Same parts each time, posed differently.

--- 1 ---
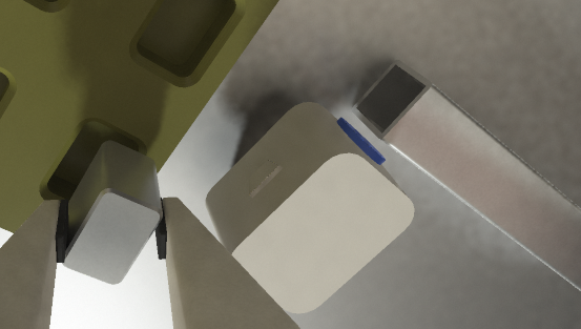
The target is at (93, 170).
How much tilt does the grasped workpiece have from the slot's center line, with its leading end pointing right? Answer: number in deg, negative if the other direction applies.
2
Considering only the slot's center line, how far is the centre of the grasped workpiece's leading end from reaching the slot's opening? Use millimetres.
3 mm

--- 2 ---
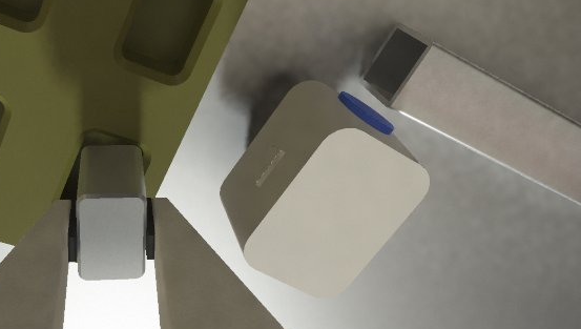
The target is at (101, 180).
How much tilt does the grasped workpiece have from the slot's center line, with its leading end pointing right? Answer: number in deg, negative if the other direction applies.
0
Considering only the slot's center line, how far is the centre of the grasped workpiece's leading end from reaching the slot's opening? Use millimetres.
2 mm

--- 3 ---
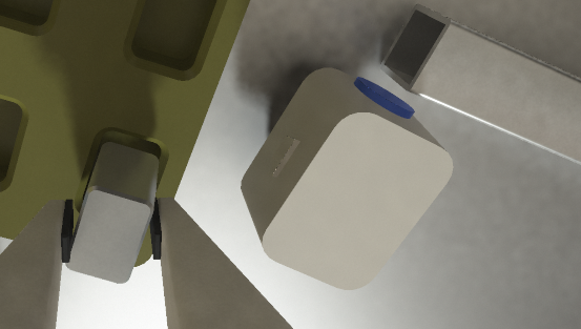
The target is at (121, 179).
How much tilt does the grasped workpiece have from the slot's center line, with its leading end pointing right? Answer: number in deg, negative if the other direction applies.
4
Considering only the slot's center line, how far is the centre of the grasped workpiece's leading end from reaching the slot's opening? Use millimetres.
3 mm

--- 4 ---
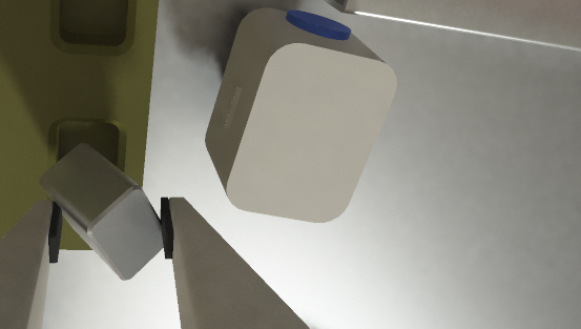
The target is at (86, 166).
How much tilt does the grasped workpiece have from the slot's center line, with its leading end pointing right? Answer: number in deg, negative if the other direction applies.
-32
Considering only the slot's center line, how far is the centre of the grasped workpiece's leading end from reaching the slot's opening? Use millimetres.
7 mm

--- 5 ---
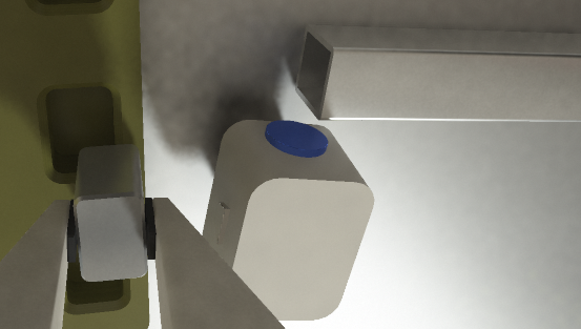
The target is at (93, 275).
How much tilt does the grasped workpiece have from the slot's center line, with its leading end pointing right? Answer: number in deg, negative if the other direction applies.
2
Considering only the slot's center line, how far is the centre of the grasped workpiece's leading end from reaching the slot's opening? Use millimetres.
1 mm

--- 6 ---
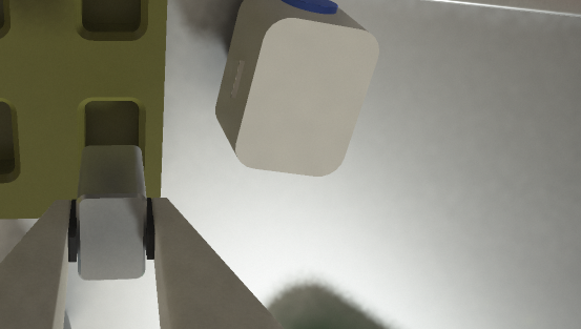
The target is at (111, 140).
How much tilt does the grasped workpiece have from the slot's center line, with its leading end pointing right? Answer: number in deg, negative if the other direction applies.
0
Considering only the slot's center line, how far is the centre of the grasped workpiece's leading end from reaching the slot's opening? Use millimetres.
25 mm
